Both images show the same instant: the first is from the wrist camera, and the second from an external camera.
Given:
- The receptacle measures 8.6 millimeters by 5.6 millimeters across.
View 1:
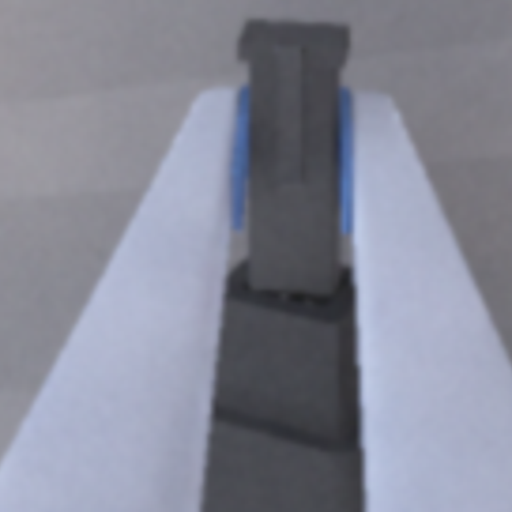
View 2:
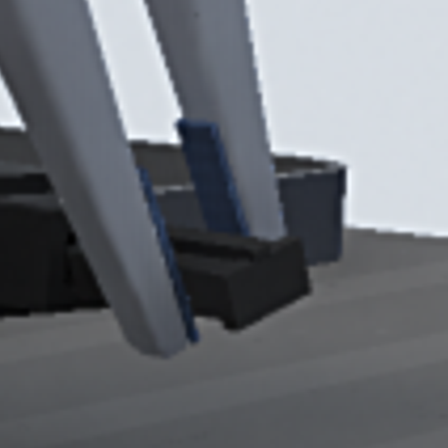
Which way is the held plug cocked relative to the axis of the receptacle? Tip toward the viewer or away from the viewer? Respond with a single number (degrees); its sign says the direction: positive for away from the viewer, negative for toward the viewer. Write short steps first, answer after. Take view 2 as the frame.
Tip at [100, 257]
20 mm back along its center line: [243, 280]
If it were straight, that would be at [251, 283]
The difference has a component of 8.3 px toward the viewer
At about 7.53 px/mm, that's 8.3 / 7.53 = 1.1 mm
Its back end leans asin(1.1 / 20) = 3° that way, so its tip points away from the viewer
Final answer: 3

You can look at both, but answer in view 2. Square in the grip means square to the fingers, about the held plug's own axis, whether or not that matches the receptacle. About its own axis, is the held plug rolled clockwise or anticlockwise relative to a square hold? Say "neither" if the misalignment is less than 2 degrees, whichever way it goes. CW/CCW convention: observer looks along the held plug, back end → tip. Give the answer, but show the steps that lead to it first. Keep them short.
Across its tip, its midline runs from [95, 233] to [106, 282]
Square in the fingers, that would run from [93, 234] to [108, 280]
So it's rolled about 6° clockwise
Final answer: clockwise

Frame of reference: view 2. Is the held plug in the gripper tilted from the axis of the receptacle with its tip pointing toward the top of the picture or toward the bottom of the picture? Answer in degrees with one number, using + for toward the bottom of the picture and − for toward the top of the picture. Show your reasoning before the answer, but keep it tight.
Tip at [100, 257]
20 mm back along its center line: [243, 280]
If it were straight, that would be at [251, 283]
The difference has a component of 1.8 px toward the top of the picture
At about 10.94 px/mm, that's 1.8 / 10.94 = 0.2 mm
Its back end leans asin(0.2 / 20) = 1° that way, so its tip points toward the bottom of the picture
Final answer: 1

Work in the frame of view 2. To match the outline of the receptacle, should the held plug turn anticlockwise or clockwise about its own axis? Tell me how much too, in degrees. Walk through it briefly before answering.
Across its tip, its midline runs from [95, 233] to [106, 282]
Matched to the receptacle, that would run from [102, 231] to [99, 283]
So it's rolled about 19° anticlockwise
Final answer: 19 degrees clockwise

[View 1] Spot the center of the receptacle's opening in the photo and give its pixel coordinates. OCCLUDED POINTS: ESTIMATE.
[295, 283]

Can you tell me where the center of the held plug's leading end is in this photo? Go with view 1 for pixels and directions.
[295, 279]

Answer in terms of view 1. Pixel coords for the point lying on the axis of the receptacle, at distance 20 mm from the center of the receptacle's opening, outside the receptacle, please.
[286, 70]

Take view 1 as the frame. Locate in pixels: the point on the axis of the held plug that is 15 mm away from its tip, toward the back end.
[294, 122]

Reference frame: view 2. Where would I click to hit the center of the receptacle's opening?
[98, 258]

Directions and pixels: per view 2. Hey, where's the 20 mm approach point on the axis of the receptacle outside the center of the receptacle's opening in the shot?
[248, 283]

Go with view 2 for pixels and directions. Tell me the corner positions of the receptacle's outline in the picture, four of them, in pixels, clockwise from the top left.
[67, 231], [132, 227], [128, 284], [63, 289]

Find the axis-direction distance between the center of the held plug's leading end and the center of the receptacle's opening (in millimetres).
0.4

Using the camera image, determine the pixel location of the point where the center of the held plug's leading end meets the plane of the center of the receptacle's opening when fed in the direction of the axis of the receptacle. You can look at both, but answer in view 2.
[98, 257]

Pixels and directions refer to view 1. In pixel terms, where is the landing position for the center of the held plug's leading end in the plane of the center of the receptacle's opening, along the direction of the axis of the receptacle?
[295, 283]
